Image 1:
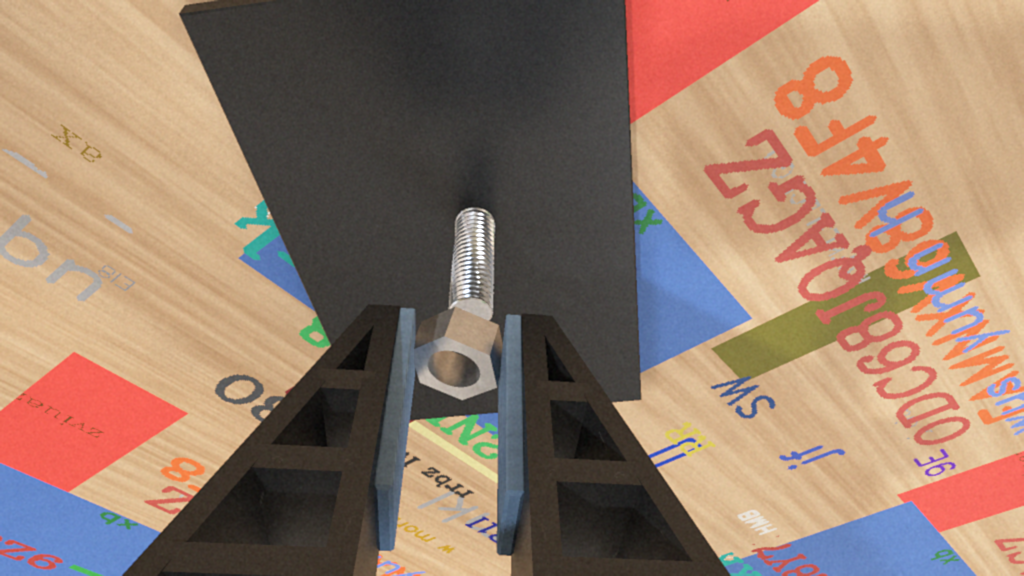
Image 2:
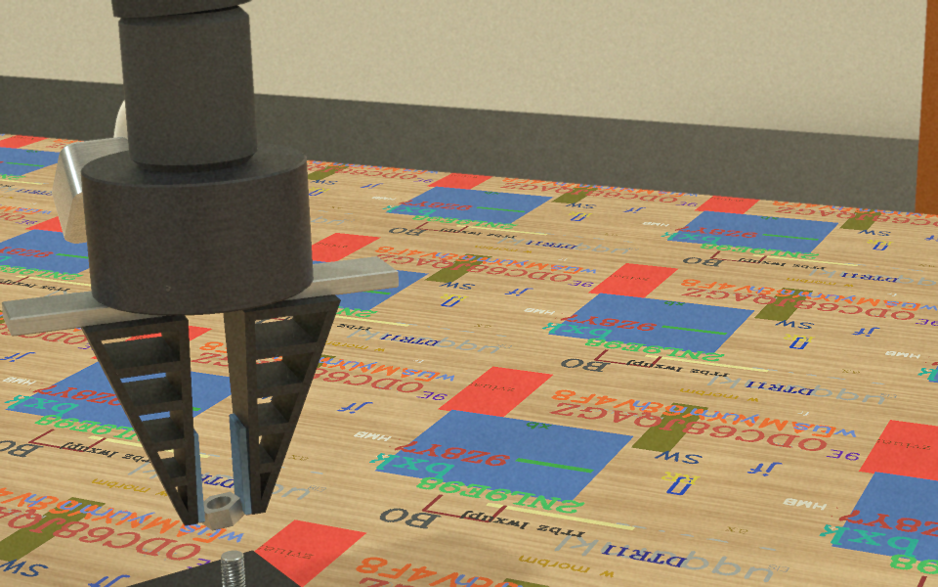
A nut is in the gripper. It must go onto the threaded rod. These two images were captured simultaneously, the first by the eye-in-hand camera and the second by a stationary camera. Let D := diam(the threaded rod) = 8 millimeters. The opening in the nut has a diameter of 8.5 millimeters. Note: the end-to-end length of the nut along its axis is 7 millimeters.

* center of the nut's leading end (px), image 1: [464, 338]
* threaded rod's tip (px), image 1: [470, 313]
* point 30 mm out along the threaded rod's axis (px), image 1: [462, 457]
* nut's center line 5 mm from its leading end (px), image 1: [456, 360]
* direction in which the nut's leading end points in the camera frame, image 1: [0.19, -0.67, 0.72]
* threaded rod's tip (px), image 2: [232, 555]
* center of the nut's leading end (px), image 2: [223, 519]
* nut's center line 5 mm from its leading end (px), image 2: [220, 507]
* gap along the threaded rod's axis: 11 mm
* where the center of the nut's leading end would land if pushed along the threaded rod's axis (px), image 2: [225, 549]
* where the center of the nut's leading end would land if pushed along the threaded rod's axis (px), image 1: [467, 291]
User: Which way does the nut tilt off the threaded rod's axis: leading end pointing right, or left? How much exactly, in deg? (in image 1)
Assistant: right, 11.5 degrees
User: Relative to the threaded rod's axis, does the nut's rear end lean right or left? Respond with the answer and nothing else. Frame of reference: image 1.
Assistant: left
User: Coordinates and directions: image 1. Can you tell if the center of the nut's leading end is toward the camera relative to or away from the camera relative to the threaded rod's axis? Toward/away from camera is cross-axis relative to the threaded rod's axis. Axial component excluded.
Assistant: toward
